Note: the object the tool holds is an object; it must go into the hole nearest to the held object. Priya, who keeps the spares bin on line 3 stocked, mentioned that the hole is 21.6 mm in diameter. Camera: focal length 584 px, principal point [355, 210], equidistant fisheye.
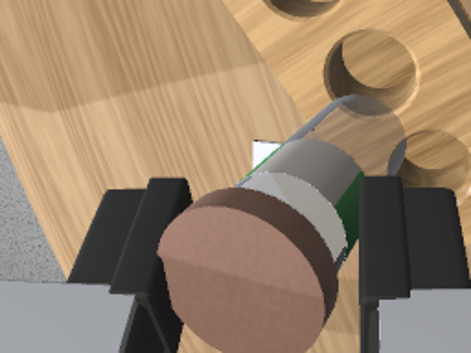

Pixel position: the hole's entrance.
[371, 76]

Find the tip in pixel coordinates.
[360, 139]

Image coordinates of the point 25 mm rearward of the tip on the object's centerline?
[318, 189]

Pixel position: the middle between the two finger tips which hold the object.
[276, 210]

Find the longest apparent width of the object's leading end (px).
85

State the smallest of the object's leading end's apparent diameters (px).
77

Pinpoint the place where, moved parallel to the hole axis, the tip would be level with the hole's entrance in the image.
[373, 97]

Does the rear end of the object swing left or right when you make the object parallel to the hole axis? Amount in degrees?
10 degrees right

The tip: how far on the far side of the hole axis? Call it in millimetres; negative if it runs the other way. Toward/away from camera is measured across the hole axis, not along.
5

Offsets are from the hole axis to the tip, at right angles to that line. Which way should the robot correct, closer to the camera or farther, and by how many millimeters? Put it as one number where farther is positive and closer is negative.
-5 mm
